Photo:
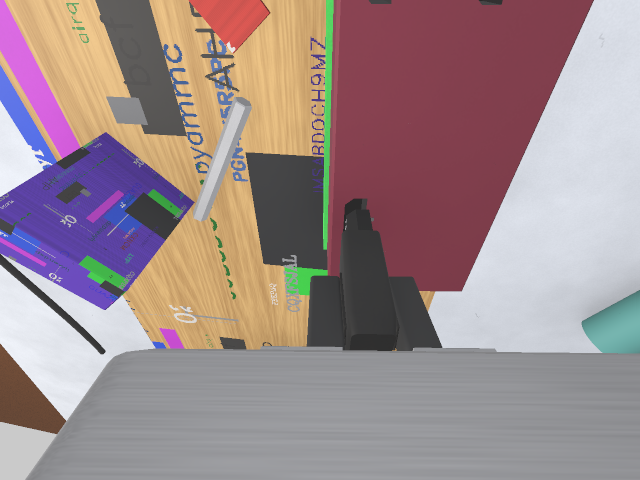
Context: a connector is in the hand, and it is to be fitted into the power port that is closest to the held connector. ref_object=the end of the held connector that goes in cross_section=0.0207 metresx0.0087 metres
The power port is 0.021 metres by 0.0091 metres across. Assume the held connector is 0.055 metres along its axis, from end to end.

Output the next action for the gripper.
It's lined up and straight, so push it straight in.
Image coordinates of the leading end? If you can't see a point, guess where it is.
(355,229)
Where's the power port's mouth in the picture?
(354,219)
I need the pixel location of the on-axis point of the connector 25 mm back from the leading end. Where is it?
(360,274)
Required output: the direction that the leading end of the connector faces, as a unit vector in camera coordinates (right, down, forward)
[0.01, -0.65, 0.76]
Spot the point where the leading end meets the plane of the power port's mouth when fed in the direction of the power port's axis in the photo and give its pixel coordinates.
(354,219)
